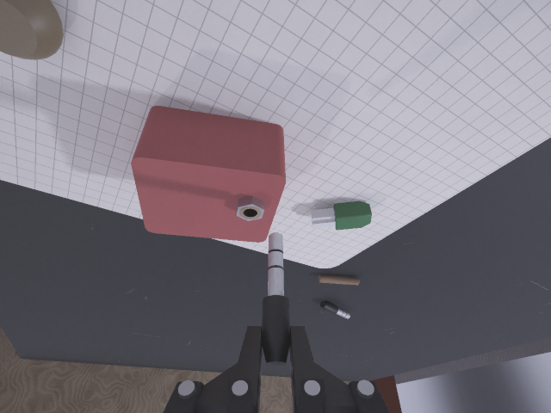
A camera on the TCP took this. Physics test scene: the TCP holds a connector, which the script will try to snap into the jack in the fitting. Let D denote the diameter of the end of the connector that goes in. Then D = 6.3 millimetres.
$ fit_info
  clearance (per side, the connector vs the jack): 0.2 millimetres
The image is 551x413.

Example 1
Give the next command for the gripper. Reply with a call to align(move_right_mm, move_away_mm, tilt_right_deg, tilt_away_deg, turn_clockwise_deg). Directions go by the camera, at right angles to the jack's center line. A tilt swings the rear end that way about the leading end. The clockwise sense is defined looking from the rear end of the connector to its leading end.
align(-11.7, 0.5, 1, 1, 0)
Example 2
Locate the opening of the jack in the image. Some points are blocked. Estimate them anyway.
[250, 212]
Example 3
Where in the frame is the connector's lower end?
[275, 234]
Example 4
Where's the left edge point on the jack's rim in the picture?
[243, 212]
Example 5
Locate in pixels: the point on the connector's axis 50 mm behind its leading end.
[276, 355]
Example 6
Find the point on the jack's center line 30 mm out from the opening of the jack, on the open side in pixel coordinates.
[247, 271]
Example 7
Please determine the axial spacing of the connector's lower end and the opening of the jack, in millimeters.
12 mm
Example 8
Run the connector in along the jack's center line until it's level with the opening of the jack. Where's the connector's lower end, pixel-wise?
[275, 212]
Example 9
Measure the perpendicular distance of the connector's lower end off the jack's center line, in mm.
12 mm
